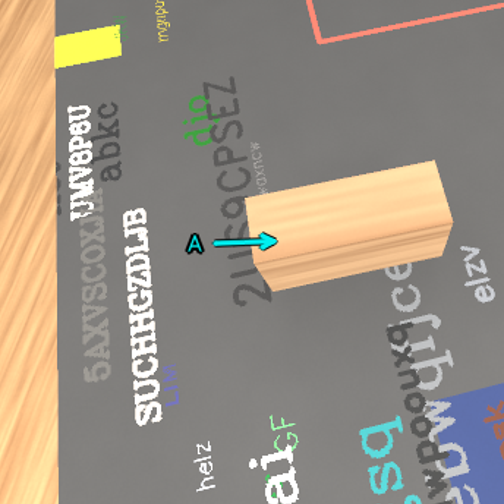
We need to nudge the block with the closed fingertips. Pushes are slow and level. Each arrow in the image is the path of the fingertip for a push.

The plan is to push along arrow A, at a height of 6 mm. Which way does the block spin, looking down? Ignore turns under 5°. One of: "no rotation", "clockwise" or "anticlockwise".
no rotation
